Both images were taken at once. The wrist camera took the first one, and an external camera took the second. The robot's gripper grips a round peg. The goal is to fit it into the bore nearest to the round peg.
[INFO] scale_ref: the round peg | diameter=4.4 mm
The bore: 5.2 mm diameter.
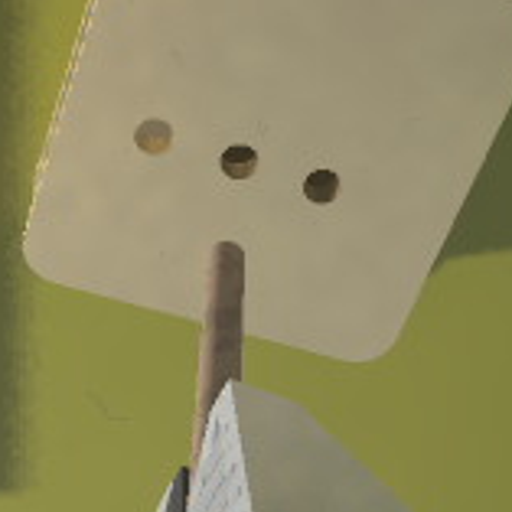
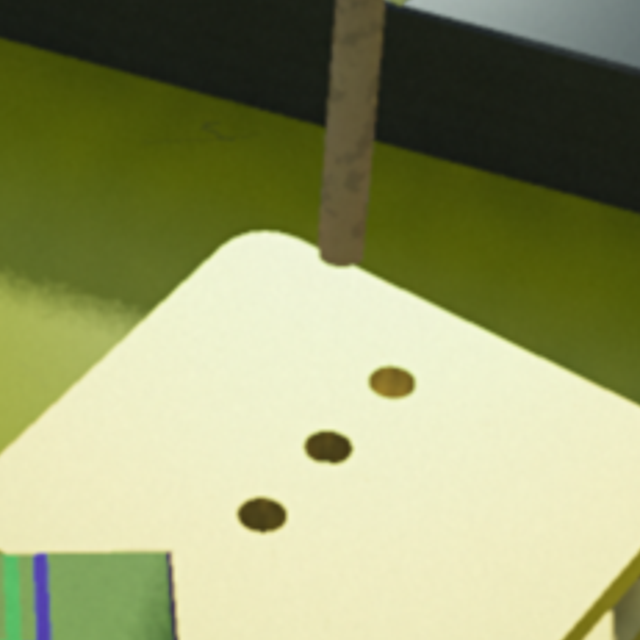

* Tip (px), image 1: (226, 257)
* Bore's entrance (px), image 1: (239, 162)
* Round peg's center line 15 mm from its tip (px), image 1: (222, 330)
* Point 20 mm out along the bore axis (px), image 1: (248, 237)
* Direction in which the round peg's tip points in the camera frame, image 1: [0.02, -0.52, 0.85]
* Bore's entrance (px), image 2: (328, 447)
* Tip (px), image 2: (340, 254)
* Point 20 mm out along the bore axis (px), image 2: (341, 298)
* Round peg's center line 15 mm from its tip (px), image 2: (350, 126)
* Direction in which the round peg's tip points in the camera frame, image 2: [-0.07, 0.74, 0.67]
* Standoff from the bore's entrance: 22.9 mm
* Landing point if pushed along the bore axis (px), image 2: (325, 426)
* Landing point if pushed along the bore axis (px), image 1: (218, 169)

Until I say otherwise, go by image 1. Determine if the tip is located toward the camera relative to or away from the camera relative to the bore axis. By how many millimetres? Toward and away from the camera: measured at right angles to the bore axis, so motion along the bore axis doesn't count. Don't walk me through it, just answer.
Away, 0.8 mm

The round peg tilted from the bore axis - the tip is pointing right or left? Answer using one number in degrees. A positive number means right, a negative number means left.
4

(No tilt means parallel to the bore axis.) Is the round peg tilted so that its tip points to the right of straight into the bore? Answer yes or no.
yes

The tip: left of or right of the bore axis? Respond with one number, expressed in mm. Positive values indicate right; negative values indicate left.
-2.8

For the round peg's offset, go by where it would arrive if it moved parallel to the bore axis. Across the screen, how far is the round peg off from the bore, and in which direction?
2.8 mm to the left

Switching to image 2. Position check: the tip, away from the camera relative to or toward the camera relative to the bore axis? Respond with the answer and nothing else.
Away

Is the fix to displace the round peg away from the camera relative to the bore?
No
